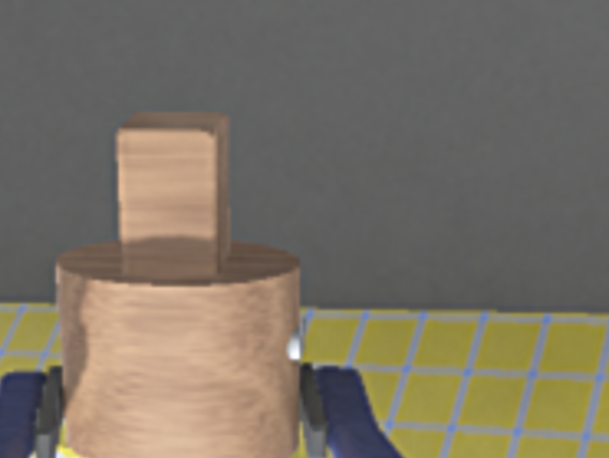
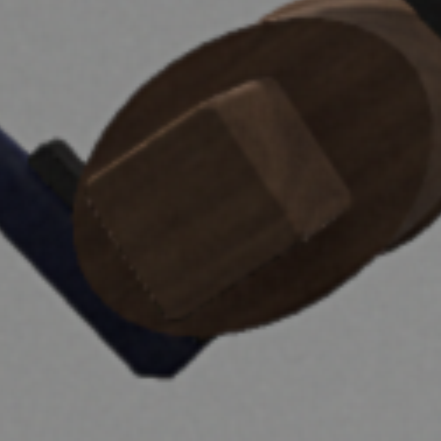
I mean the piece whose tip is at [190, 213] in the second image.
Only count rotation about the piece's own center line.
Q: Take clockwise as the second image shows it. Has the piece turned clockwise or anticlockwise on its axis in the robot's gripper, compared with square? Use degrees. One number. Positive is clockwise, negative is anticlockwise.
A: +10.2
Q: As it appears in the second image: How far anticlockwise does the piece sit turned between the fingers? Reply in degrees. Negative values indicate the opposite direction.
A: -10.2
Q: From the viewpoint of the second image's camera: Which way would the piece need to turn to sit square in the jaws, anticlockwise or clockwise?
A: Anticlockwise
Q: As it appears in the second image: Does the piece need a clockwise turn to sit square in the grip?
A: No
